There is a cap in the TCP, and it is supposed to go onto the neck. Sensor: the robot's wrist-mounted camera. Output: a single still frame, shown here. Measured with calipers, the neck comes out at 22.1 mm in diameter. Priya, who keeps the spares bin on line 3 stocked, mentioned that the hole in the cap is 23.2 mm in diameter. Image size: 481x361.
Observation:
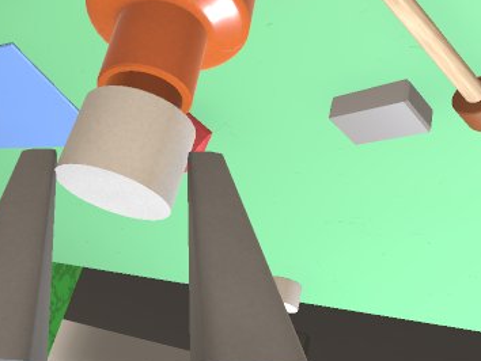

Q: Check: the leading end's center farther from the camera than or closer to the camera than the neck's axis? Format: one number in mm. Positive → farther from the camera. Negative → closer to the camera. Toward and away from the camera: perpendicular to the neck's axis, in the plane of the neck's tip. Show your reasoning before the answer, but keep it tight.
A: Leading end at x=139, y=118, neck at x=143, y=95
Gap along the axis ≈ 4.9 mm
Pushed straight on, it lands at x=145, y=100
Its miss has a component of 4.4 px farther from the camera
Scale that way ≈ 2.35 px/mm
Offset = 4.4 / 2.35 = 1.9 mm
Final answer: +1.9
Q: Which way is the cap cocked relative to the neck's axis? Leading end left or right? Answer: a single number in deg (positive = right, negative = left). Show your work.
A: Leading end at x=139, y=118
10 mm back along its center line: x=125, y=157
If it were straight, that would be at x=128, y=157
The difference has a component of 3.4 px left
At about 4.61 px/mm, that's 3.4 / 4.61 = 0.7 mm
Its tail end leans asin(0.7 / 10) = 4° that way, so its leading end points right
Final answer: +4
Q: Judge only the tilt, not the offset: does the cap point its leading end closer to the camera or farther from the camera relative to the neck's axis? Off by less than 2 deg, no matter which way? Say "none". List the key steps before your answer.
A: Leading end at x=139, y=118
10 mm back along its center line: x=125, y=157
If it were straight, that would be at x=128, y=157
The difference has a component of 1.3 px farther from the camera
At about 1.99 px/mm, that's 1.3 / 1.99 = 0.7 mm
Its tail end leans asin(0.7 / 10) = 4° that way, so its leading end points closer to the camera
Final answer: Closer
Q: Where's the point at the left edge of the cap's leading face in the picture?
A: x=85, y=99
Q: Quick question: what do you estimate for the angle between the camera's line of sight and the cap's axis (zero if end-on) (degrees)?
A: 64
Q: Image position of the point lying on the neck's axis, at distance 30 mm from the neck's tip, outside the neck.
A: x=108, y=217
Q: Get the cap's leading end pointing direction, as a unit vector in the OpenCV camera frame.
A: [0.33, -0.87, 0.38]
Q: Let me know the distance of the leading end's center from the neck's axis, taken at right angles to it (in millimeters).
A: 2.0
